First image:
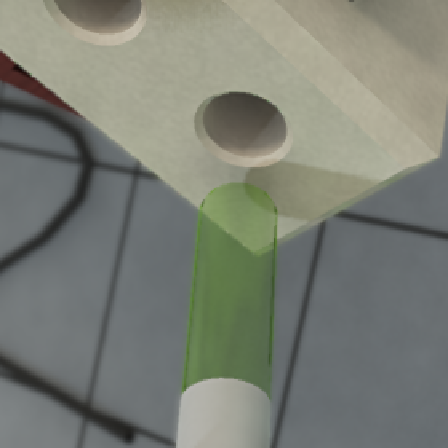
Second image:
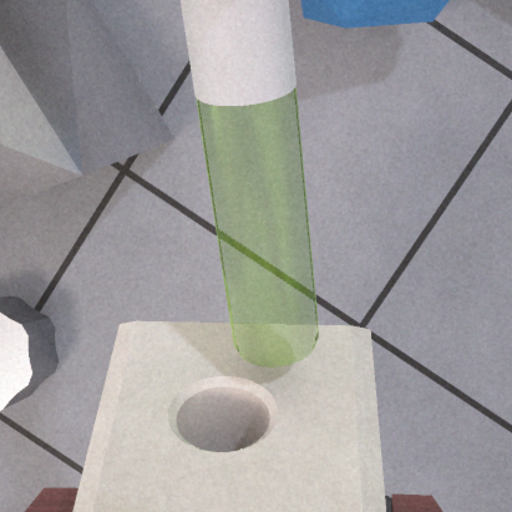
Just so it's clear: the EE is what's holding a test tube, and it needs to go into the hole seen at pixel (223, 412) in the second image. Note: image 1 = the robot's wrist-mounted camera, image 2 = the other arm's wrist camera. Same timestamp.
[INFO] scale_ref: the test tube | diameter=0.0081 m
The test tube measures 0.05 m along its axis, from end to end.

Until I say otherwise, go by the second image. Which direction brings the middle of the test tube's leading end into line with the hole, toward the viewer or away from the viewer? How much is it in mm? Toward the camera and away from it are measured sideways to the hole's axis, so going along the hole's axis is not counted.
toward, 4.9 mm
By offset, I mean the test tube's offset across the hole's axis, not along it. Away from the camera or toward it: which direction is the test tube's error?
Away from the camera.
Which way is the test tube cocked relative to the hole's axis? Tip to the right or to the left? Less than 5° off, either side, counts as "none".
right
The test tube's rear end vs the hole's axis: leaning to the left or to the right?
left
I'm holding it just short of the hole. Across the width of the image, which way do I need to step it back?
To the left.
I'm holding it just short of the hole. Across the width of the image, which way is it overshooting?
To the right.
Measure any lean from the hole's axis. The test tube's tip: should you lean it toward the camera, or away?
away
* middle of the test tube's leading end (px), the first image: [238, 207]
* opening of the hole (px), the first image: [243, 130]
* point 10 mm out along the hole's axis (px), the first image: [222, 200]
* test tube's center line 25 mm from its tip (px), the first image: [225, 406]
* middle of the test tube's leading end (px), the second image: [277, 345]
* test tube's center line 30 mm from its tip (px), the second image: [237, 23]
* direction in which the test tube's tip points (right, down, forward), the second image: [0.09, 0.84, 0.53]
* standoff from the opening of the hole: 4.0 mm
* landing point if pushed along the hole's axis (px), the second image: [276, 376]
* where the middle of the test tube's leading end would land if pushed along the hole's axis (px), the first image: [246, 180]
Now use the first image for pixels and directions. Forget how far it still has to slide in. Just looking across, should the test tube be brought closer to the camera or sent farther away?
closer
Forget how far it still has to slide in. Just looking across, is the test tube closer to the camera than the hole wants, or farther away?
farther away
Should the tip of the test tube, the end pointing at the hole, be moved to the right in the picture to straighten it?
Yes
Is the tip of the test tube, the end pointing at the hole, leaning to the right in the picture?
No
